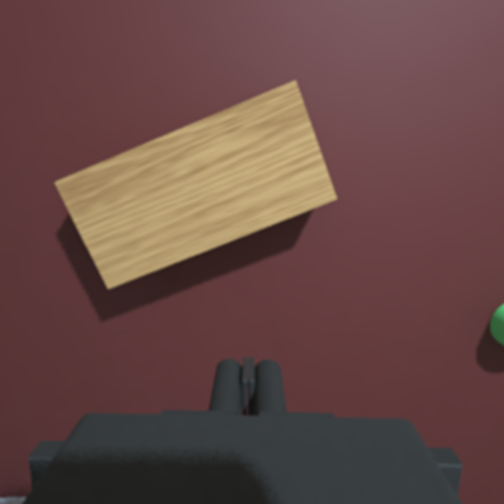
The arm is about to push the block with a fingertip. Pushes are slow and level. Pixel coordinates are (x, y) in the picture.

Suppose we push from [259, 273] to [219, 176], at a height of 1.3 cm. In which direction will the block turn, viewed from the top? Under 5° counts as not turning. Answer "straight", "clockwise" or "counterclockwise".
counterclockwise

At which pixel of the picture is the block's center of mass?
[201, 188]
